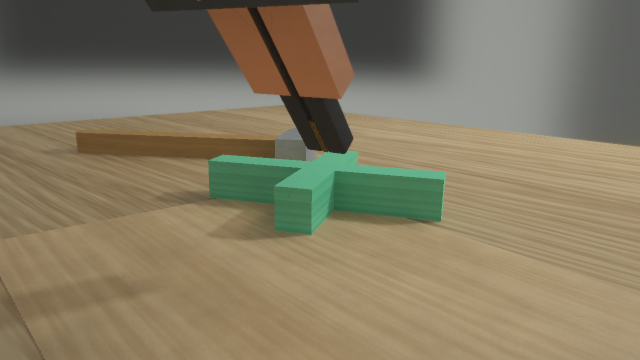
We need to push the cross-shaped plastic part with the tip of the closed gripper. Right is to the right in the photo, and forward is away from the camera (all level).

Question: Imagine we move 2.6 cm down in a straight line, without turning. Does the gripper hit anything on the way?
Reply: No.
